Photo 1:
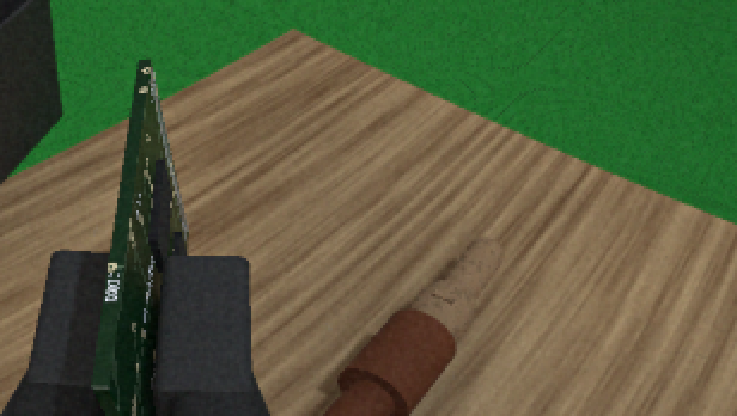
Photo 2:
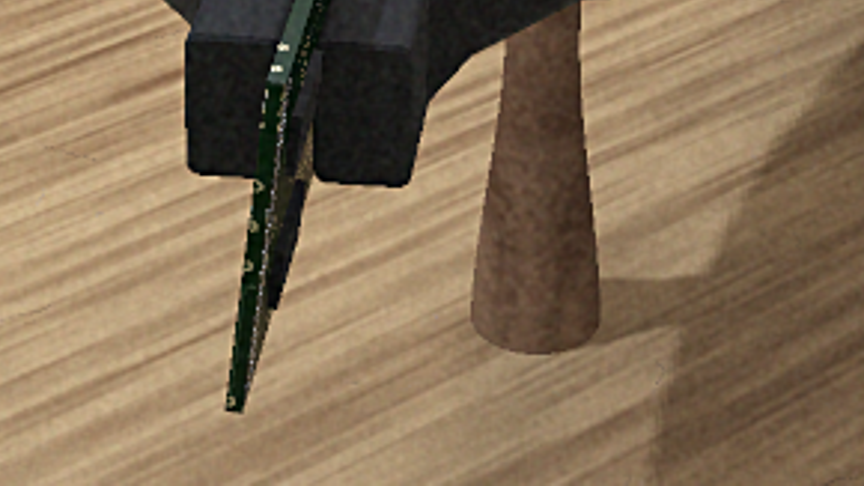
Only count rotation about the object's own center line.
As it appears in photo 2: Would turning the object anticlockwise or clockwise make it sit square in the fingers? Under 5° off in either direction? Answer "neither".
Anticlockwise
